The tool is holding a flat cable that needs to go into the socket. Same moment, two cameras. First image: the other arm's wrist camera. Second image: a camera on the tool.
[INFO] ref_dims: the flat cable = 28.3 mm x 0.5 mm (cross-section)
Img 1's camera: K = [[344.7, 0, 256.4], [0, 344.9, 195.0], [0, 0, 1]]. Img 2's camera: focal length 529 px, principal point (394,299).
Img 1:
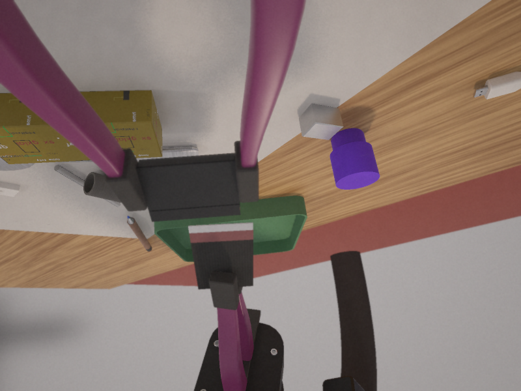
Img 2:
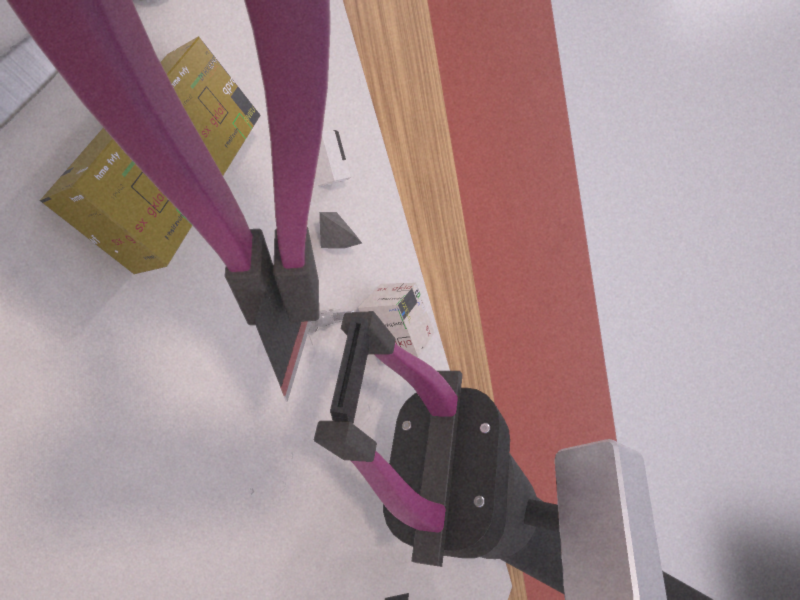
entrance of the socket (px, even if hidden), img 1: (196,213)
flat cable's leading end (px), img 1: (220,224)
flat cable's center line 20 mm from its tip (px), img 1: (223,255)
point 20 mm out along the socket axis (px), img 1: (203,250)
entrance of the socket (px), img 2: (349,362)
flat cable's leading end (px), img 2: (300,355)
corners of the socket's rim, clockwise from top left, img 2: (356,322), (360,323), (341,406), (337,405)
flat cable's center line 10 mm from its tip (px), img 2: (295,339)
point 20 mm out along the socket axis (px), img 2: (345,334)
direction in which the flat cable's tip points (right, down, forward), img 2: [-0.02, 0.54, 0.84]
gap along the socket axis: 16.8 mm
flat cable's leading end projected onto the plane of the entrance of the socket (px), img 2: (307,377)
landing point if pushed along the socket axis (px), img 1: (216,193)

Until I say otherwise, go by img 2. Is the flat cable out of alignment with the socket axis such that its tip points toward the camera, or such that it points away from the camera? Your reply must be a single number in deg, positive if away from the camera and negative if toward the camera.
-2

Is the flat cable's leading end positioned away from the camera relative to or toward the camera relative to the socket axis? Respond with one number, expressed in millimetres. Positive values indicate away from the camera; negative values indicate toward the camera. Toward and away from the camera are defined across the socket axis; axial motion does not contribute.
-1.5

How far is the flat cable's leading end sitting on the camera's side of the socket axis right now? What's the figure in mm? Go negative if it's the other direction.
1.5

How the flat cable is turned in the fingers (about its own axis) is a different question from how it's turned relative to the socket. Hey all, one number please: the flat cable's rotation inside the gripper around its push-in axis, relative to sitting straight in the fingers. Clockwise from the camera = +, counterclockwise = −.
15°

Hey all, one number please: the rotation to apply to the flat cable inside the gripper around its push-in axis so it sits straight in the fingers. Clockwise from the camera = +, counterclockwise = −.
-15°

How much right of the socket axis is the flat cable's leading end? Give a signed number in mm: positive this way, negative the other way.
-13.8
